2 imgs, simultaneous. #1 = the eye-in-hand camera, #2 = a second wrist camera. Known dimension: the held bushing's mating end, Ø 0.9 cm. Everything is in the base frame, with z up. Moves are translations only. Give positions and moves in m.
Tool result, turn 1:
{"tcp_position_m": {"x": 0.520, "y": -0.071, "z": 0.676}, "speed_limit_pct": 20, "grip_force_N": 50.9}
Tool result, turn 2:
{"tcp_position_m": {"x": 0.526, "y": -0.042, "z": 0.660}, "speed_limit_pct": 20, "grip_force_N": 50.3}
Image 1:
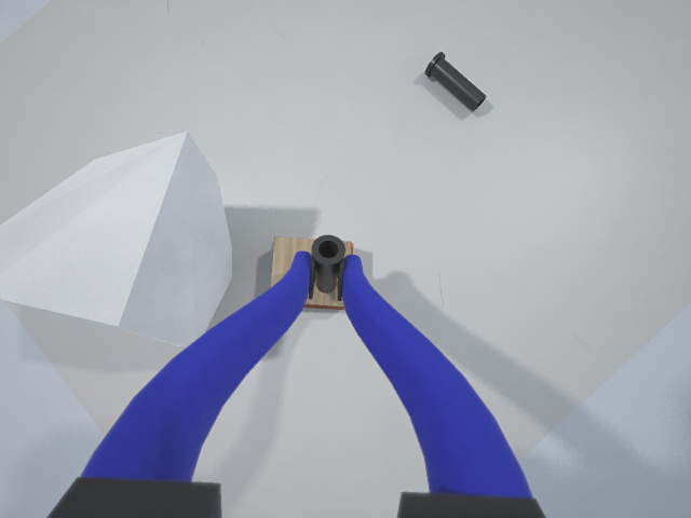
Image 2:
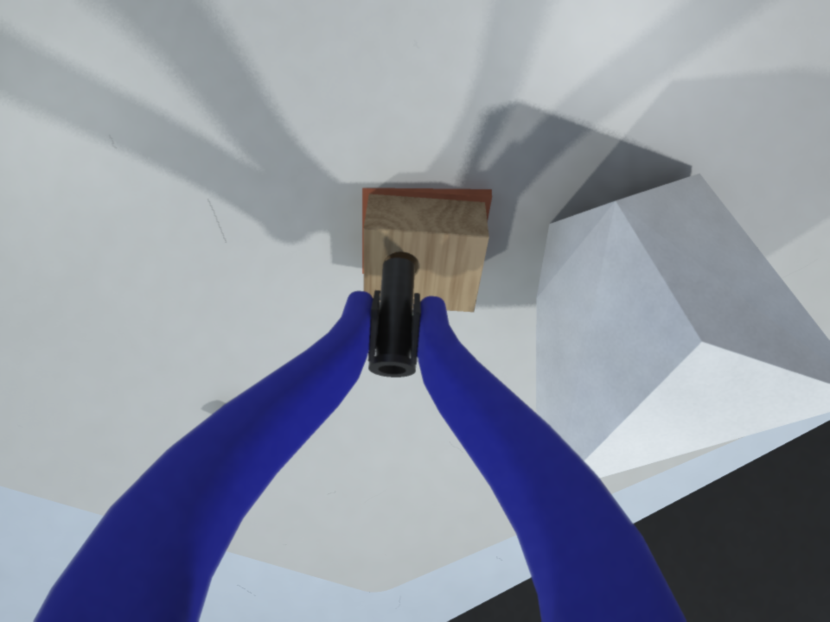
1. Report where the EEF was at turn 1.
{"x": 0.520, "y": -0.071, "z": 0.676}
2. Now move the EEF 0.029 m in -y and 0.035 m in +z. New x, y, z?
{"x": 0.526, "y": -0.071, "z": 0.695}
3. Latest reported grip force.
50.3 N
